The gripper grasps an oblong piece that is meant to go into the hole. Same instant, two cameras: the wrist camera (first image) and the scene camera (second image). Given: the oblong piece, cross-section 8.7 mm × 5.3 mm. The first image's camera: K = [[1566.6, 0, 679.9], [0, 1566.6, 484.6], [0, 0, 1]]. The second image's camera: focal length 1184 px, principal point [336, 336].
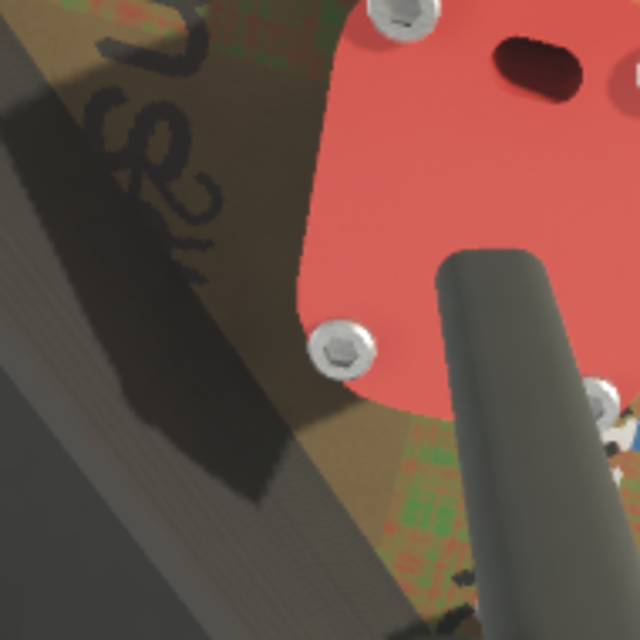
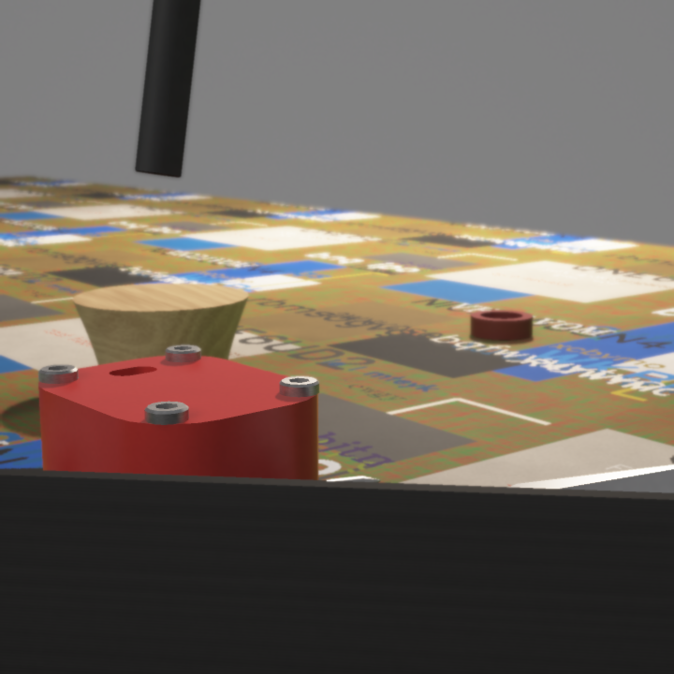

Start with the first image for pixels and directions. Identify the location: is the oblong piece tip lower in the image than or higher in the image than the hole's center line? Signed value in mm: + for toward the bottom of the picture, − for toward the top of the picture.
9
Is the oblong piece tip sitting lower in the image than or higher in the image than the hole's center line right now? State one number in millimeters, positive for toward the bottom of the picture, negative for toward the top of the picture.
9
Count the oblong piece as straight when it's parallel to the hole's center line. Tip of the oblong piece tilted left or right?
Left
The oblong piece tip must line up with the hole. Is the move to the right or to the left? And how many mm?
2 mm right
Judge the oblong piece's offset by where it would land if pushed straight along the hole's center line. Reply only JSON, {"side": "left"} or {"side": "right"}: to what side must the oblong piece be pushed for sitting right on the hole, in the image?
{"side": "right"}
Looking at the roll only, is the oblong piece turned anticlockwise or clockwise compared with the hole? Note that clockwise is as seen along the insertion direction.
anticlockwise
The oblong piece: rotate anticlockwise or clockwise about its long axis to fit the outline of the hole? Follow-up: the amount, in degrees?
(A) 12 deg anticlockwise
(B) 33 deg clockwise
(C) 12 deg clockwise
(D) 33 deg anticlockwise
C
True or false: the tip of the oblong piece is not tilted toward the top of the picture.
False
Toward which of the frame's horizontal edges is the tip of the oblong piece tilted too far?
Toward the top edge
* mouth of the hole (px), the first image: [536, 70]
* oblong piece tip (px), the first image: [491, 280]
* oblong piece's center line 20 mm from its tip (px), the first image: [515, 386]
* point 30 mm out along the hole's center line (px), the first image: [514, 143]
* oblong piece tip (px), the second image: [158, 174]
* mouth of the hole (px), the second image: [133, 371]
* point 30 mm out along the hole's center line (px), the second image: [126, 200]
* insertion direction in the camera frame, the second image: [0.00, 0.98, 0.19]
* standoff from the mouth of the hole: 35 mm
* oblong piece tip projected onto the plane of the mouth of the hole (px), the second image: [164, 379]
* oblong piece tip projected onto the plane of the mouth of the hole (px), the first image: [520, 169]
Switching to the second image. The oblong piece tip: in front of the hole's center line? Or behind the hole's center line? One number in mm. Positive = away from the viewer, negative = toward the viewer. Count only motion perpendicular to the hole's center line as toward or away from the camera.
-8
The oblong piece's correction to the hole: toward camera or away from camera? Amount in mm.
Away from camera, 8 mm.
